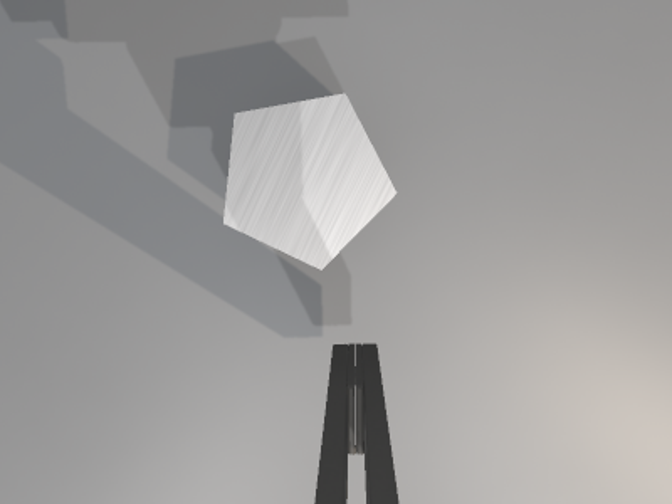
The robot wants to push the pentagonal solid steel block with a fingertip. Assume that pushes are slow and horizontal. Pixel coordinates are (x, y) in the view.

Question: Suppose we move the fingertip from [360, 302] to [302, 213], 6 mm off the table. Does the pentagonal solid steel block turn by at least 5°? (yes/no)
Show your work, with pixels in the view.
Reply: In the view, it goes mostly up.
The center of mass is at [308, 179].
The push's line passes left of the center of mass.
Pushing up, left of the center of mass, turns it clockwise.
Answer: yes
